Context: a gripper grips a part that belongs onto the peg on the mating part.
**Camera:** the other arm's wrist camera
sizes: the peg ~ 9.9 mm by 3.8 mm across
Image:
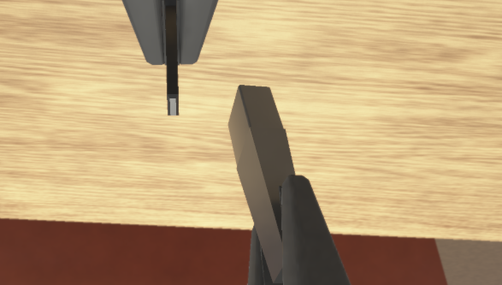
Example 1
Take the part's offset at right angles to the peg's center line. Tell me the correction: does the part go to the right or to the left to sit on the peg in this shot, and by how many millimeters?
To the left, 24.2 millimeters

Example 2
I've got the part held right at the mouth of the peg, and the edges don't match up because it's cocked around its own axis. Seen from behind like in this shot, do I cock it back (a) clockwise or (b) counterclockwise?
b

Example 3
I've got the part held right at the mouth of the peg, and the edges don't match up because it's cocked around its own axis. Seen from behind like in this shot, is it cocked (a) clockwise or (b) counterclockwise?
a

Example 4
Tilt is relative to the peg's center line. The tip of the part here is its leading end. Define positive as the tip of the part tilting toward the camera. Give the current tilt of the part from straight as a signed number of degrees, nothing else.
-9

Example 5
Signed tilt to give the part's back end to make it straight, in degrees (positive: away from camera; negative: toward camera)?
+9°

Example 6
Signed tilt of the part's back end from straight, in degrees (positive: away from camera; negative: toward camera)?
-9°

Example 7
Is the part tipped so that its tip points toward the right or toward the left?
Its tip points toward the left.

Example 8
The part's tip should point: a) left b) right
b

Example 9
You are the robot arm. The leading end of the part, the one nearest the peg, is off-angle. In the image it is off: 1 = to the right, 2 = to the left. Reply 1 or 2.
2
